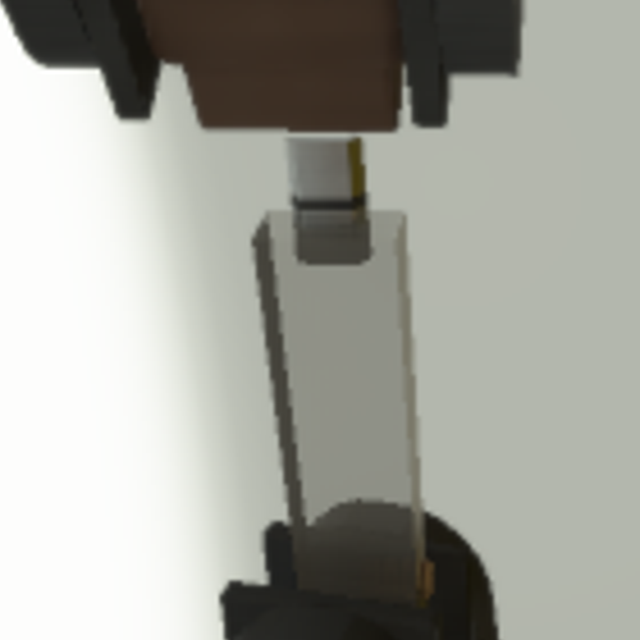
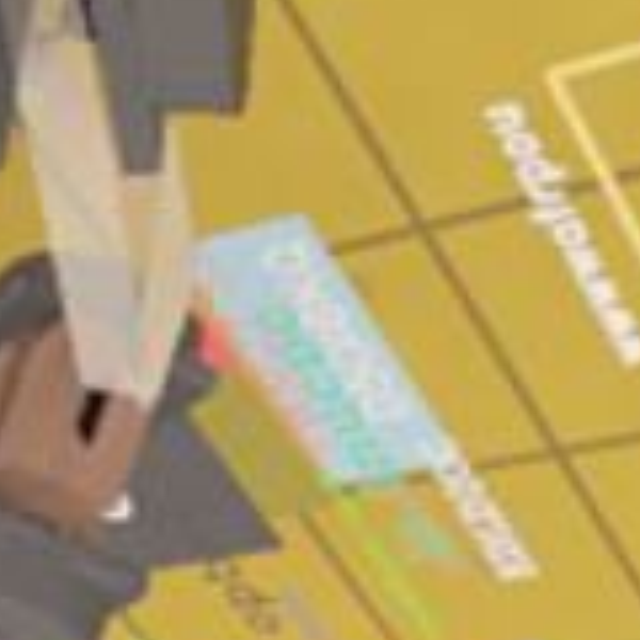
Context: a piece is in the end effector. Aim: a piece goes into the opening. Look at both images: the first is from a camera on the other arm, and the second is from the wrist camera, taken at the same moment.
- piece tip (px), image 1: [321, 139]
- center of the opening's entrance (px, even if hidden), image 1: [305, 79]
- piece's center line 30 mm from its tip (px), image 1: [355, 495]
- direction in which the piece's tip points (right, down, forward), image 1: [-0.06, -0.92, -0.39]
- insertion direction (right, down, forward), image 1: [-0.05, -0.58, -0.81]
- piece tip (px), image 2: [151, 379]
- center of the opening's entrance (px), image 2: [94, 406]
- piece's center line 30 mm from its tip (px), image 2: [100, 114]
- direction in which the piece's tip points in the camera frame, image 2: [0.07, 0.59, 0.80]
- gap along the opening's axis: 8.1 mm
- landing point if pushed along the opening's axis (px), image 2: [108, 412]
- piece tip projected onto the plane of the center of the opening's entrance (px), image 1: [307, 66]

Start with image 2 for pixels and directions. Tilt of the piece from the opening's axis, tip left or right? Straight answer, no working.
right

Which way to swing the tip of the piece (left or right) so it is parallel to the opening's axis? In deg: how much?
left, 29 degrees

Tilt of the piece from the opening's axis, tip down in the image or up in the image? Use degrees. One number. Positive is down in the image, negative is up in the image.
12

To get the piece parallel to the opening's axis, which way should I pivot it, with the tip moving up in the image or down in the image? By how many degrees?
up, 12 degrees

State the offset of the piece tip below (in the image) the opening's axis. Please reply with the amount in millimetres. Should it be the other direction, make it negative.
0.3

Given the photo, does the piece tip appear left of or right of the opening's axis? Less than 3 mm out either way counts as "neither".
neither

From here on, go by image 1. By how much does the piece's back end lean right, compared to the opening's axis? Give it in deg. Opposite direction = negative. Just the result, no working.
-5

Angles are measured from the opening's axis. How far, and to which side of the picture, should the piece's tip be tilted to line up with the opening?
5° to the left
